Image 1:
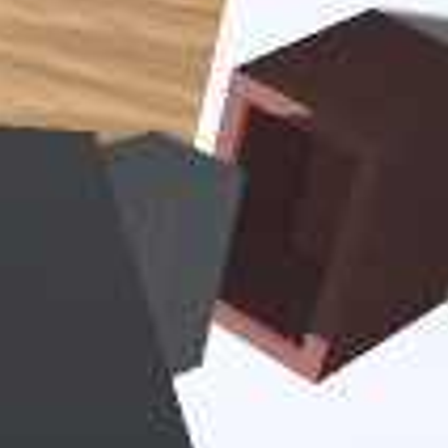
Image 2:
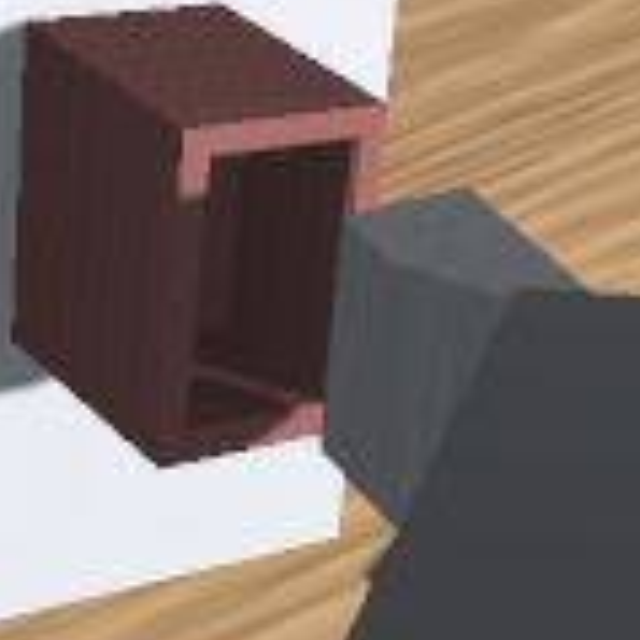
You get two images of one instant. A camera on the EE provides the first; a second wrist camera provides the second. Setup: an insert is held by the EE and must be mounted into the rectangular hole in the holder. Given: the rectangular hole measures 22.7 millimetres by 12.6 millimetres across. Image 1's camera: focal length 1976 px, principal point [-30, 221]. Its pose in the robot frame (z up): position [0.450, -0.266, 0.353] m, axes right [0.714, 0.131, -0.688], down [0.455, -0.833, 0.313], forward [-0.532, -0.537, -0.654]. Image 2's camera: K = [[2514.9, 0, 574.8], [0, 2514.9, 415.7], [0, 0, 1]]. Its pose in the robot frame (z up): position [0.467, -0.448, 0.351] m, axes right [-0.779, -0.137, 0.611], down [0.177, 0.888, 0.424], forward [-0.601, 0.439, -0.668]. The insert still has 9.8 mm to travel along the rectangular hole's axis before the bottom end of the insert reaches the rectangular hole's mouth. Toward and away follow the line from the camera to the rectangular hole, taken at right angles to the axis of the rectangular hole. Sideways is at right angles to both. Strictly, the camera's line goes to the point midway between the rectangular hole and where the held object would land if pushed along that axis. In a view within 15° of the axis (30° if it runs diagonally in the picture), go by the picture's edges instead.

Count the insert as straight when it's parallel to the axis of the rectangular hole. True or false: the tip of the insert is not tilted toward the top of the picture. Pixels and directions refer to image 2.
False
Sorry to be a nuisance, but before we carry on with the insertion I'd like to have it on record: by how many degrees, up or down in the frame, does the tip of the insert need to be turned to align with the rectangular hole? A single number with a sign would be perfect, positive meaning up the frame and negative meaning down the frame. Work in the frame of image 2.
-6°
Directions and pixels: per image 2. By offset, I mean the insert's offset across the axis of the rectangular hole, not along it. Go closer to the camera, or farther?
Closer.
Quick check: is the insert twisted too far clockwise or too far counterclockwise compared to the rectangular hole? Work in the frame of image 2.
counterclockwise
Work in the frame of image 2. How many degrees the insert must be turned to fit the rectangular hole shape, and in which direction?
5° clockwise
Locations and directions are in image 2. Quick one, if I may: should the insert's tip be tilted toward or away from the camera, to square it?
Away
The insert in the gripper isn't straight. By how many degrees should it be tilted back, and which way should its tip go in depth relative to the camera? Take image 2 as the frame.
5°, tip away from the camera
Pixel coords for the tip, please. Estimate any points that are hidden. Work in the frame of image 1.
[178, 248]
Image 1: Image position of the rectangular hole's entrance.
[274, 229]
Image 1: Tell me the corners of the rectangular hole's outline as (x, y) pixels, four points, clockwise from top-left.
[247, 103], [353, 160], [300, 351], [202, 292]
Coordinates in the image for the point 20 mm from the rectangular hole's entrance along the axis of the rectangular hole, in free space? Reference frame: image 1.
[147, 297]
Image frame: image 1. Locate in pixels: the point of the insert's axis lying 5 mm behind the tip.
[147, 259]
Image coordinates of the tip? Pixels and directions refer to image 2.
[391, 320]
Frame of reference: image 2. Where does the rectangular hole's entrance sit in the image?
[273, 287]
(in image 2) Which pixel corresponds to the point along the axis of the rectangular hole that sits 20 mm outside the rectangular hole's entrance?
[421, 396]
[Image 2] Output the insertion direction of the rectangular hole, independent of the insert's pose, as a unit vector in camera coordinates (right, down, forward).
[-0.61, -0.42, 0.67]
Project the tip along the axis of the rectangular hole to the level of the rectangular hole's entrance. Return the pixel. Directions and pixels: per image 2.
[320, 269]
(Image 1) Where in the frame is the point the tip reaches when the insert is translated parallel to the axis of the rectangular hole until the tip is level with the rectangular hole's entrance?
[239, 217]
